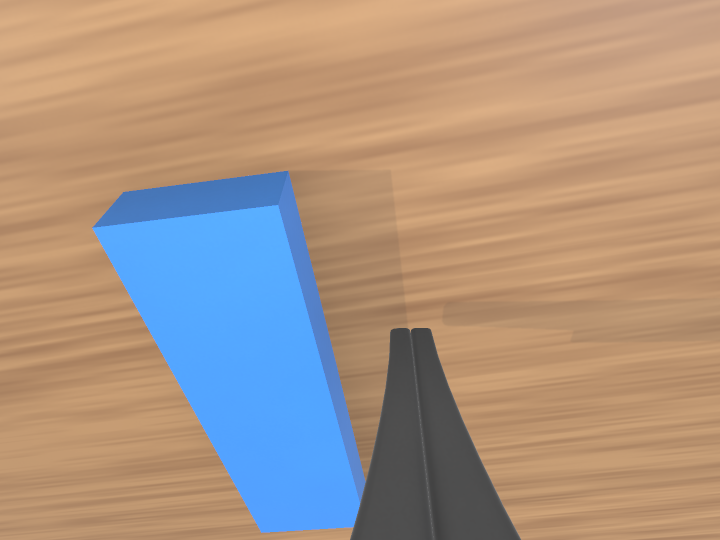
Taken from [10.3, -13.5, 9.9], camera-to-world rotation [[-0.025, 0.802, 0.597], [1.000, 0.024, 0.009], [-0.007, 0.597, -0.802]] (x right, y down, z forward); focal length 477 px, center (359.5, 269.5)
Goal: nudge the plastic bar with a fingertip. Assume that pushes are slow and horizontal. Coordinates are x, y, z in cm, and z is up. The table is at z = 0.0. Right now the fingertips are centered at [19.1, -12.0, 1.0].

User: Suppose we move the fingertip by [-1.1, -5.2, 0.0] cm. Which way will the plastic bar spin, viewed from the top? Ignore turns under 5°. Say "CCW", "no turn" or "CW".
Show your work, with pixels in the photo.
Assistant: The push goes from [410, 337] to [201, 299].
In the photo, it goes mostly left.
The center of mass is at [271, 395]. Projected to the push's height, it's at [270, 400].
The push's line passes above the center of mass.
Pushing left, above the center of mass, turns it counterclockwise.
Answer: CCW
